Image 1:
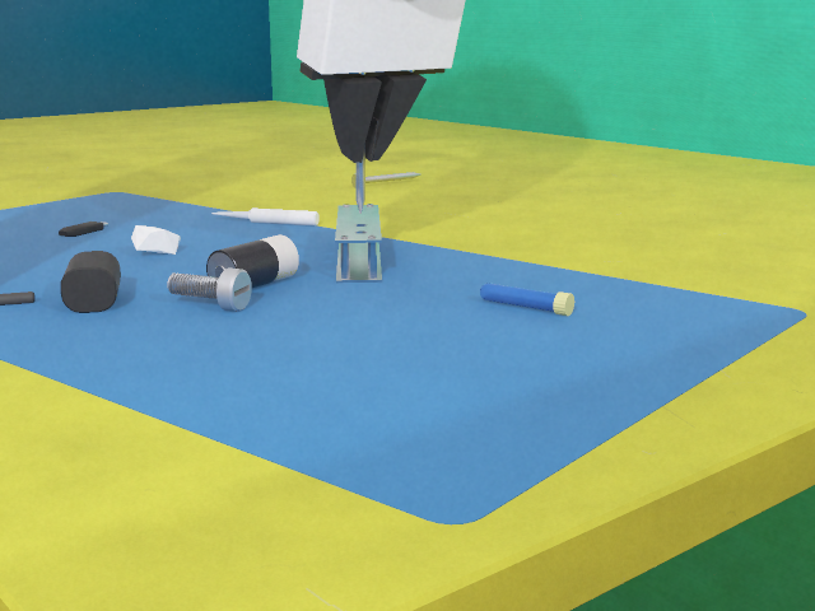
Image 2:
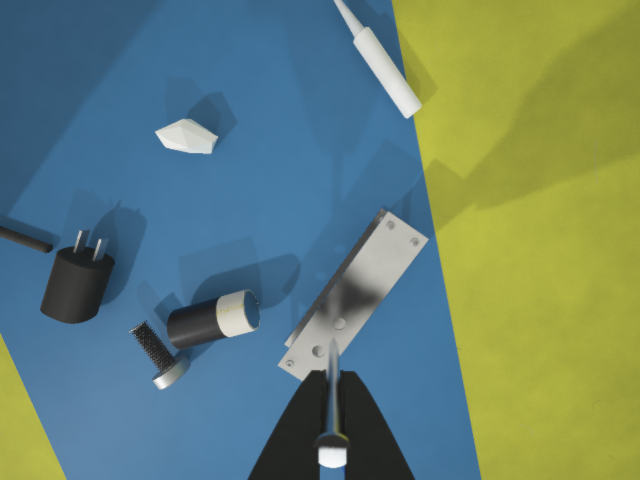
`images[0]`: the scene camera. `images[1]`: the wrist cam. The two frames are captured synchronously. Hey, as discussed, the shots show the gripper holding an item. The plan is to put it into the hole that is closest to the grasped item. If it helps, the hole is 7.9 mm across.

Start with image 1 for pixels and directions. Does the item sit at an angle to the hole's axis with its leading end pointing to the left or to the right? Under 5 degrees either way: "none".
none

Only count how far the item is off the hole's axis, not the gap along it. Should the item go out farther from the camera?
Yes

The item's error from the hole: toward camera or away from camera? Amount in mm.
Toward camera, 5.3 mm.
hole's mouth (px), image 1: (360,225)
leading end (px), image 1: (360,213)
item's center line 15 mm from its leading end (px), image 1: (360,189)
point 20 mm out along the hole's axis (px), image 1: (360,193)
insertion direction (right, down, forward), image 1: [0.01, 0.96, 0.27]
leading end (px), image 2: (333,337)
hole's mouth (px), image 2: (339,323)
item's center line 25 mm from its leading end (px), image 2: (333,366)
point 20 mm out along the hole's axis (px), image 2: (339,341)
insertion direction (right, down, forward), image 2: [0.04, -0.17, 0.98]
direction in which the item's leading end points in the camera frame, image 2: [0.04, -0.20, 0.98]
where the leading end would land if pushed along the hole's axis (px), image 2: (333,330)
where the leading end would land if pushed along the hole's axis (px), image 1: (360,227)
